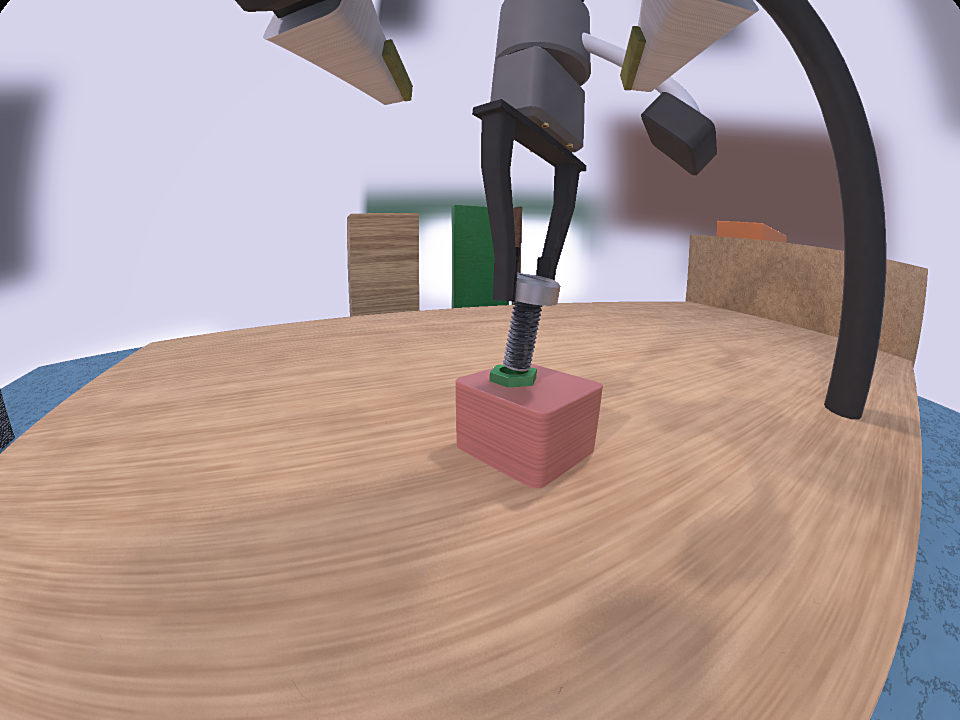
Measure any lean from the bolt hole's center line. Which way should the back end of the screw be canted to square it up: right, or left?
It should be canted left.
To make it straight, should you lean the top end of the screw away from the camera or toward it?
away
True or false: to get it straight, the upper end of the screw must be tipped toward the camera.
False
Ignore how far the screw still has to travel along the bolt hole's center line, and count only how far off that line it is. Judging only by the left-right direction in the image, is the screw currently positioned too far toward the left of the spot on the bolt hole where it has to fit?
No
